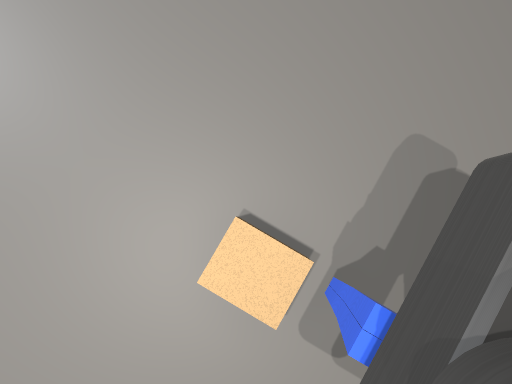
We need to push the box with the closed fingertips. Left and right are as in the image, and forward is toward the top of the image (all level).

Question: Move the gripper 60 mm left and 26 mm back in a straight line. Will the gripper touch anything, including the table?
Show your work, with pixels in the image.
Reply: Path of the gripper's tip: (338, 290) to (251, 328)
Height above the table: 24 mm to 24 mm
After 30 mm, a finger hits the box at (294, 295).
Answer: Yes
